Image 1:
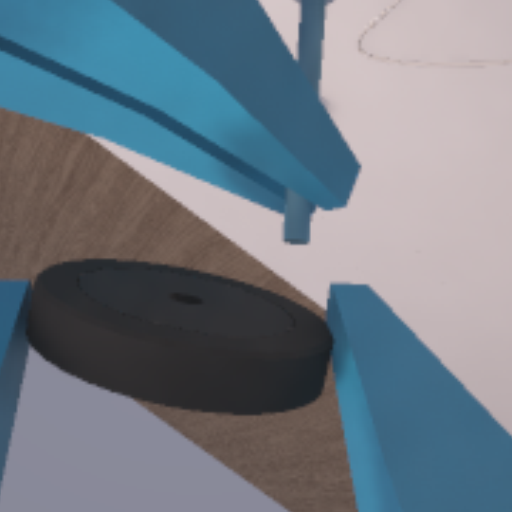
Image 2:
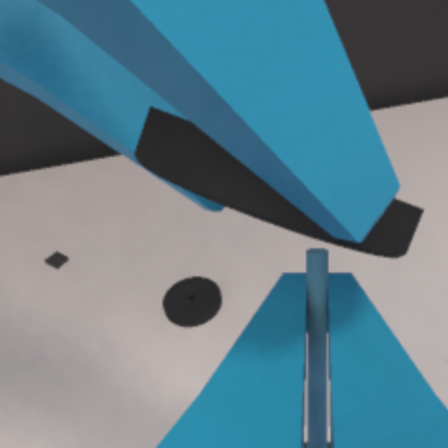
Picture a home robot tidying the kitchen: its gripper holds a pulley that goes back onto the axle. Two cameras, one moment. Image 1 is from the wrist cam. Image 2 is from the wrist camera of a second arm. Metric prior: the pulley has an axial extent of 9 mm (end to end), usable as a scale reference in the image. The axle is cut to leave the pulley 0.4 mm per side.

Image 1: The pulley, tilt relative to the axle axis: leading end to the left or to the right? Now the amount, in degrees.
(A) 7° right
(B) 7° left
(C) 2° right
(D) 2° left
A
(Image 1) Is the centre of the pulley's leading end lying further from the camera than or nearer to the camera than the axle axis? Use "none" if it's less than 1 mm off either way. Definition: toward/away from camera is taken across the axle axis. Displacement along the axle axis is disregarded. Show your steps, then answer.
Image 1: leading end at (186, 298), axle at (295, 241)
Image 2: leading end at (273, 206), axle at (317, 250)
Let g be the gap along the axis, d the offset away from image 1's camera, and s the offset to the right in image 1
s ≈ -18.9 mm
In image 1 it looks 11.0 mm out along the axis: 0.98 g + 0.2 d + 0.01 s = 11.0
In image 2 it looks -8.0 mm across the axis (right is positive): 0.83 d - 0.56 s = -8.0
Solving: g = 16.0 mm, d = -22.4 mm
Final answer: Nearer
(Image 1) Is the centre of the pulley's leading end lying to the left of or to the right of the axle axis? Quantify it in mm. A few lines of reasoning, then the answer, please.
Leading end at (186, 298), axle at (295, 241)
Gap along the axis ≈ 16.0 mm
Pushed straight on, it lands at (196, 207)
Its miss has a component of 101.8 px to the left
Scale that way ≈ 5.39 px/mm
Offset = 101.8 / 5.39 = 18.9 mm
Final answer: Left, 18.9 mm
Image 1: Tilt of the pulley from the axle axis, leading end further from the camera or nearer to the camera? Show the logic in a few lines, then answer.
If it were straight, the pulley would be seen about 83° from end-on
It's seen about 104° from end-on
Its rear end leans 104 - 83 = 21° further from the camera, so its leading end points nearer to the camera
Final answer: Nearer
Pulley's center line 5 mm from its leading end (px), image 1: (180, 327)
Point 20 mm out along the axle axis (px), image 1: (288, 343)
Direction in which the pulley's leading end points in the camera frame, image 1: [0.19, -0.97, -0.12]
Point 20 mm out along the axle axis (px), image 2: (317, 167)
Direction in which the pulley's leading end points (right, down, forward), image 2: [-0.35, 0.93, 0.10]
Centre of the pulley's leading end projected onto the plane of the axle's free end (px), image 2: (274, 289)
